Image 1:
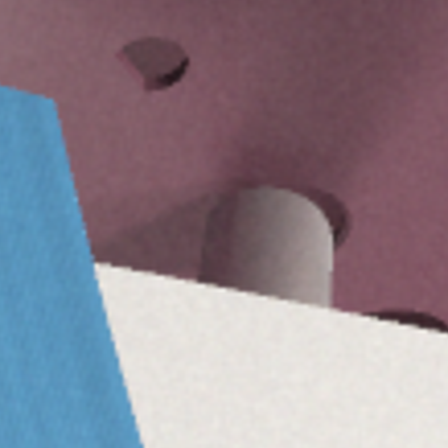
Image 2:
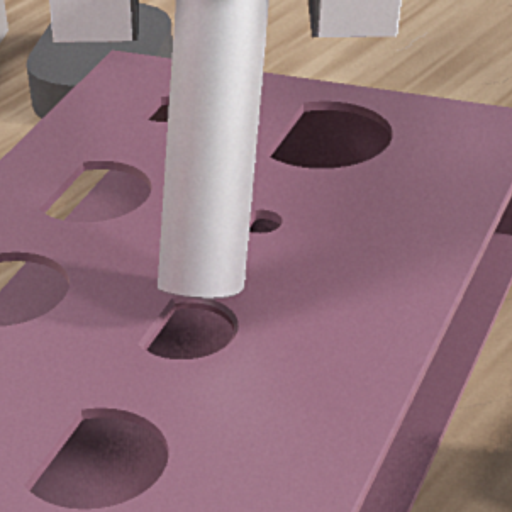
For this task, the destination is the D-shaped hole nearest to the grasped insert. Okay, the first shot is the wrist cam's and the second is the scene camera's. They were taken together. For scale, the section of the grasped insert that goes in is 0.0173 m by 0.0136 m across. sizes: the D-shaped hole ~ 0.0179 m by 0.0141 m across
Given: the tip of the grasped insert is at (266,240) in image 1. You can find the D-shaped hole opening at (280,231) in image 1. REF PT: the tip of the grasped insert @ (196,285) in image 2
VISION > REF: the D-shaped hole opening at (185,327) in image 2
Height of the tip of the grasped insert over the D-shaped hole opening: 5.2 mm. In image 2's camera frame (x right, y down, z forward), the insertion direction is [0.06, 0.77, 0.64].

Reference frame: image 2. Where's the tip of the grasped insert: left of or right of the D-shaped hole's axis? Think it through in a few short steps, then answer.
Tip at (196,285), D-shaped hole at (185,327)
Gap along the axis ≈ 5.2 mm
Pushed straight in, it lands at (197,309)
Its miss has a component of 13.9 px right
Scale that way ≈ 5.44 px/mm
Offset = 13.9 / 5.44 = 2.6 mm
=> Right

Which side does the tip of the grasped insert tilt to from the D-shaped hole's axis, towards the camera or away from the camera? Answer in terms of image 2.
Towards

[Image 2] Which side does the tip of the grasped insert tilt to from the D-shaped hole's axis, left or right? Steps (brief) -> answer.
Tip at (196,285)
30 mm back along its center line: (208,121)
If it were straight, that would be at (188,139)
The difference has a component of 22.5 px right
At about 5.81 px/mm, that's 22.5 / 5.81 = 3.9 mm
Its tail end leans asin(3.9 / 30) = 7° that way, so its tip points left
=> Left

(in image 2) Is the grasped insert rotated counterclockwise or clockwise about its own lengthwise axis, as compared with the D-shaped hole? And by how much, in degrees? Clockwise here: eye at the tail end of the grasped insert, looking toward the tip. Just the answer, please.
Counterclockwise, 3°

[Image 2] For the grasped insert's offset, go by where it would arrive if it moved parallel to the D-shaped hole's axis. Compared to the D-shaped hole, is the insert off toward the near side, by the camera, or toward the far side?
Toward the far side, 5.3 mm.
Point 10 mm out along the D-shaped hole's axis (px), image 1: (288,292)
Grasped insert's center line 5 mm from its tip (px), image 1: (264,263)
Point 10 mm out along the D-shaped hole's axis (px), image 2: (182,281)
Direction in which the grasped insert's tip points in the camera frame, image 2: [-0.07, 0.93, 0.37]
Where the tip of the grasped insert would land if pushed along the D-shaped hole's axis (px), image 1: (262,209)

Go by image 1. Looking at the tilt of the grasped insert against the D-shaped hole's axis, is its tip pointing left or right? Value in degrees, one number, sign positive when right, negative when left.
7

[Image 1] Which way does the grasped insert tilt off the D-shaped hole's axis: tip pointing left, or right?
Right
